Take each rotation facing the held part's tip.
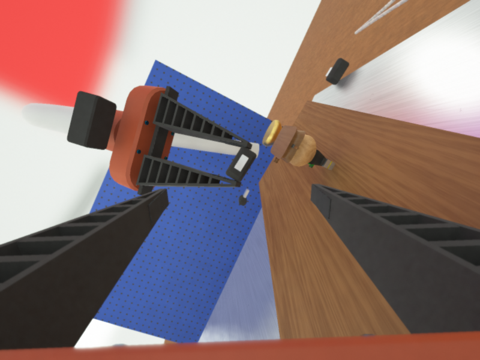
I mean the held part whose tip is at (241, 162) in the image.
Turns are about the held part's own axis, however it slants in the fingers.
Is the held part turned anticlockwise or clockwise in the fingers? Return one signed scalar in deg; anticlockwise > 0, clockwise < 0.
-16.1
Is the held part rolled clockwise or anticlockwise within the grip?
clockwise
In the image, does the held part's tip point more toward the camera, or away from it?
toward
